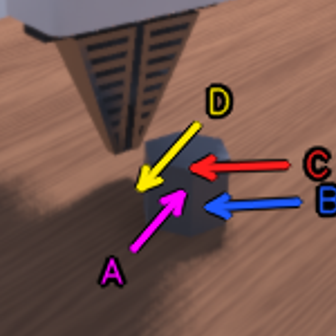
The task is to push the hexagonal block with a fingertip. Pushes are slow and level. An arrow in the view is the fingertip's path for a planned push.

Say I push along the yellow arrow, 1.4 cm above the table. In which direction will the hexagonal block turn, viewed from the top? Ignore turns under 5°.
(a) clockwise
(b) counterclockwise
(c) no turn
b
